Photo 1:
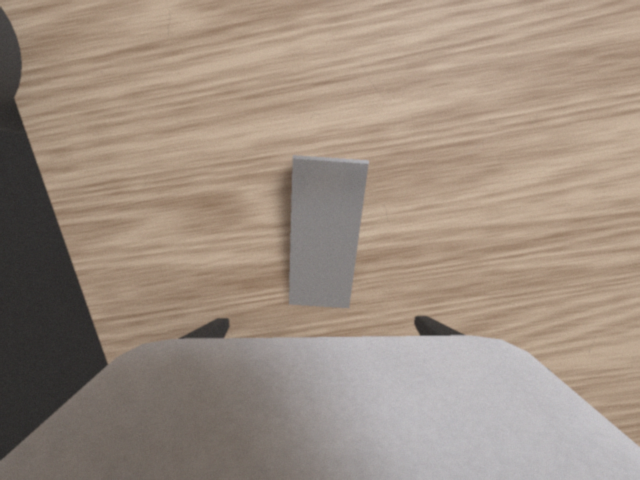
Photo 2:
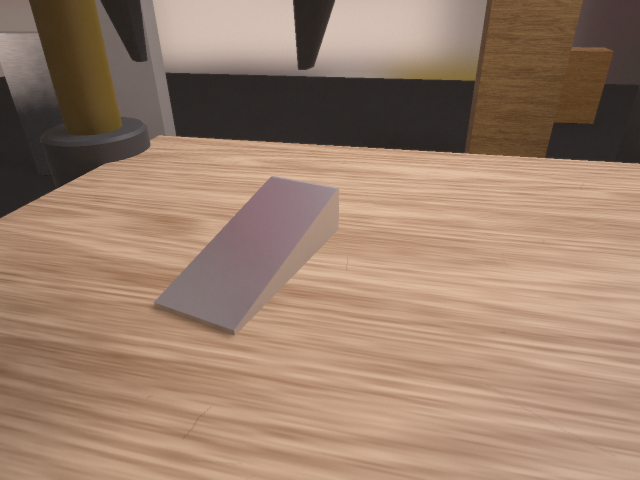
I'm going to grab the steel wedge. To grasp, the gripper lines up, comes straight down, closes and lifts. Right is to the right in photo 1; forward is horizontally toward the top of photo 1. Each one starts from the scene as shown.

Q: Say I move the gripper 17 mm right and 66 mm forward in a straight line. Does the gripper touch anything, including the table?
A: No

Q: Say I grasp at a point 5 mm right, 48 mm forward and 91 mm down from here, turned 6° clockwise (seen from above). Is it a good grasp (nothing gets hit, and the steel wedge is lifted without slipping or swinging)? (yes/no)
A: yes

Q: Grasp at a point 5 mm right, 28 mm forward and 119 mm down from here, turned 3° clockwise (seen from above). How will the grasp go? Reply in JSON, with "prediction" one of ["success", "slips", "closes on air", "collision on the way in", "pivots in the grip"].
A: {"prediction": "collision on the way in"}

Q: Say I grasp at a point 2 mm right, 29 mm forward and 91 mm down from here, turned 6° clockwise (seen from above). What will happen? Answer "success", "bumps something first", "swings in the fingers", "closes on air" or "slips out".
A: success

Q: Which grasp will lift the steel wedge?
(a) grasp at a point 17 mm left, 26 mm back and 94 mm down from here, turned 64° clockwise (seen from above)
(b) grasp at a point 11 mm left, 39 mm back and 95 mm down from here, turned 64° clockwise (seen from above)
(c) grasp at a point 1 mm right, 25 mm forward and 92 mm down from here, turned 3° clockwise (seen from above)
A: (c)

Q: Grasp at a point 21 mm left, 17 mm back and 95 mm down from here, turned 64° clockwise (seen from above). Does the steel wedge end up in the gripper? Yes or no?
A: No

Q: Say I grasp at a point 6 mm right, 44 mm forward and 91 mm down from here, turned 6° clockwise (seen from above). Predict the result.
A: It's held firmly, and lifts cleanly.
